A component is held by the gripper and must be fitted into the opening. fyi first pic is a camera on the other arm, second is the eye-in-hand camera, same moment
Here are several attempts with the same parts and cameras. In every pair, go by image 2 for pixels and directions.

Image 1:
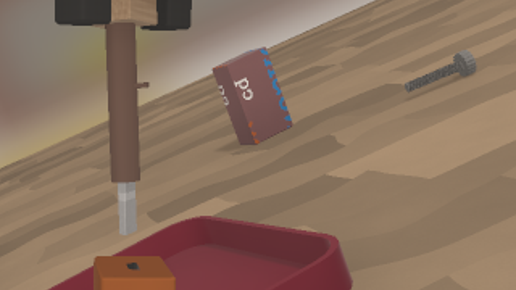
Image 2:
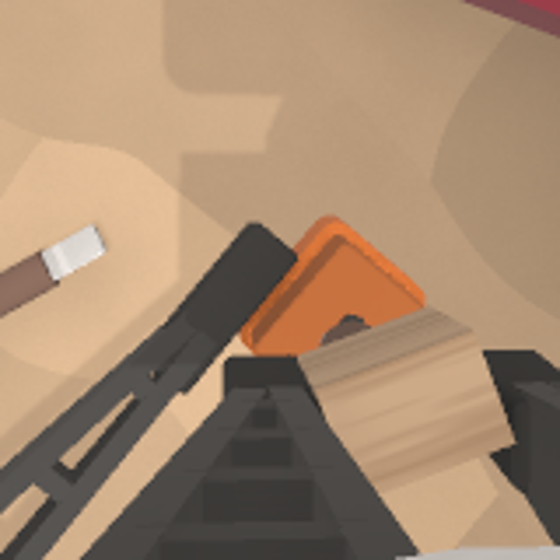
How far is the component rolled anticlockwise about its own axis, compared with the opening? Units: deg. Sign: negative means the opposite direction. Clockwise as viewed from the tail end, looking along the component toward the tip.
-29

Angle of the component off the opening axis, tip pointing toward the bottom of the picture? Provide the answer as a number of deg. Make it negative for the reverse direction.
+4

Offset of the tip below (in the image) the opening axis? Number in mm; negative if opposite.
-1

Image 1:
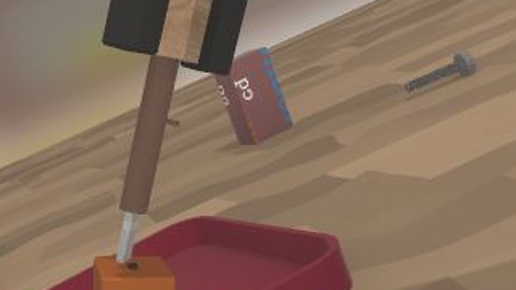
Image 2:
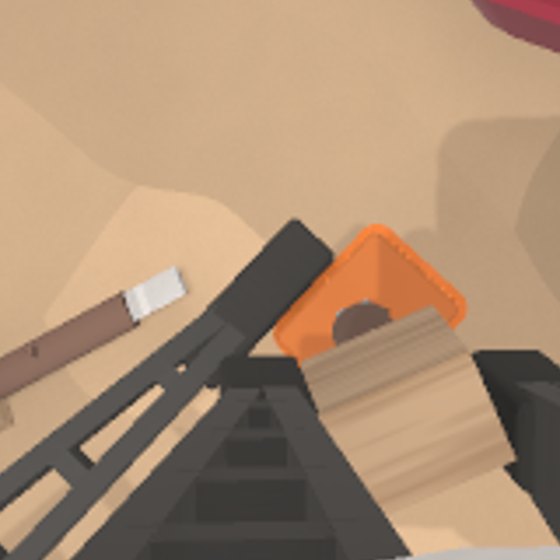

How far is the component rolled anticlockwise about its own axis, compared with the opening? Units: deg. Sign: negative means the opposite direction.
-24

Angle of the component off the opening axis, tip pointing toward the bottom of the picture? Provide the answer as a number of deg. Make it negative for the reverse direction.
-8

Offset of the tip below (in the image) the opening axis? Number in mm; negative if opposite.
-1

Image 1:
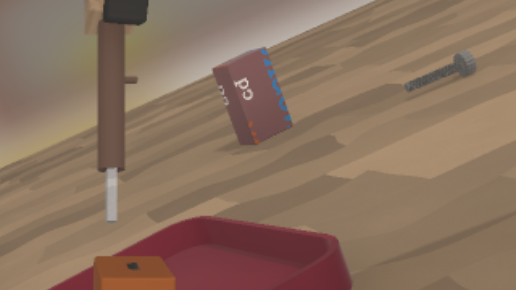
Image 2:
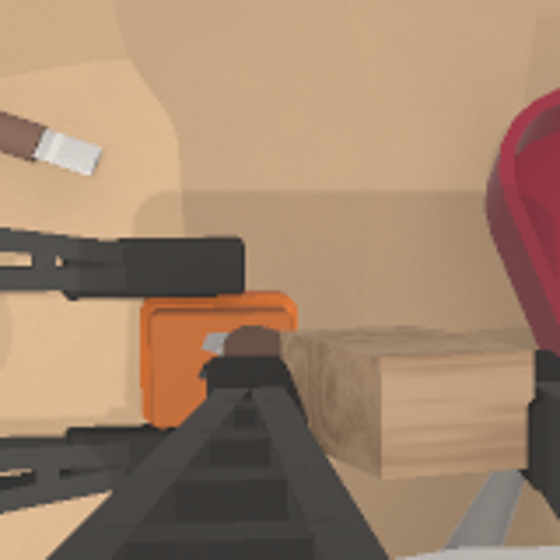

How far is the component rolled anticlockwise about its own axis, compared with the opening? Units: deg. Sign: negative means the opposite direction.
0

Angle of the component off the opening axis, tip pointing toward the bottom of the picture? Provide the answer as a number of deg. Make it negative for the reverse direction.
-1

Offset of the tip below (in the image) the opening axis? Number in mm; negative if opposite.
-5
